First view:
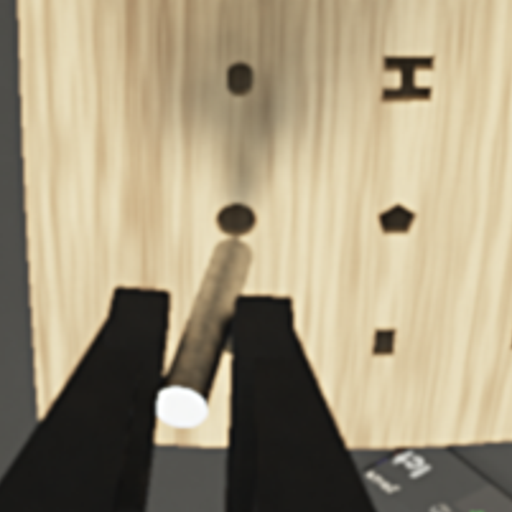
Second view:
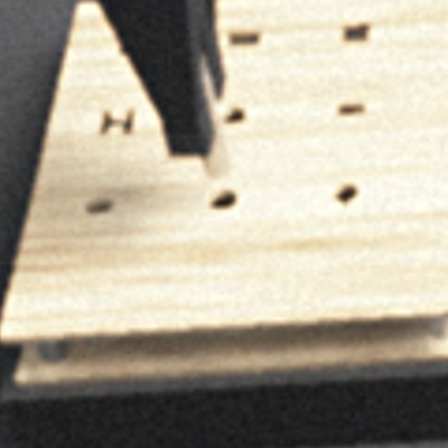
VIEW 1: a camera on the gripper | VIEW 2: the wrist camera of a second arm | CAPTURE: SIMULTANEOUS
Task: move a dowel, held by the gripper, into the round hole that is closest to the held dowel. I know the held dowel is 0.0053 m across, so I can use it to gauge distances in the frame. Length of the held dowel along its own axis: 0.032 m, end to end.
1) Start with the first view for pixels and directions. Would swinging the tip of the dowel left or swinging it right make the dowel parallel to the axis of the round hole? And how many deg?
7° left

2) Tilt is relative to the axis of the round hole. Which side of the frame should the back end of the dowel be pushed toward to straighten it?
Right

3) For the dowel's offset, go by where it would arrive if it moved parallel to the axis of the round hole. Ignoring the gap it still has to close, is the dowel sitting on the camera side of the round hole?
No

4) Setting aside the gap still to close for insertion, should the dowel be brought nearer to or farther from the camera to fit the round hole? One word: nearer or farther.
nearer

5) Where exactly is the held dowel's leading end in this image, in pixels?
[233, 254]

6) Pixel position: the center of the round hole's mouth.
[236, 220]

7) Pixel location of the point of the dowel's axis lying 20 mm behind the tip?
[203, 342]

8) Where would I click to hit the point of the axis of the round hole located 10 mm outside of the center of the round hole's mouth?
[232, 258]

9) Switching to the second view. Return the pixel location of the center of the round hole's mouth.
[222, 199]

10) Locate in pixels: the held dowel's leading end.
[218, 167]

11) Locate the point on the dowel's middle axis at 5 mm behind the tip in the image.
[213, 149]

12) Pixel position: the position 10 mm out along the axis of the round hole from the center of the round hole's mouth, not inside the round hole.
[213, 159]

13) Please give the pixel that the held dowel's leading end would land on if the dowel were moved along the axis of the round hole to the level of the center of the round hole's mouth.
[226, 199]

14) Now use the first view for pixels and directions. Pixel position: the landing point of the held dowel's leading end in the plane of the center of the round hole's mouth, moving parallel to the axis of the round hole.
[235, 224]

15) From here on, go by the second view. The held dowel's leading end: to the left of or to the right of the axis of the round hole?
right

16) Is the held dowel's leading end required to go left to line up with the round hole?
yes
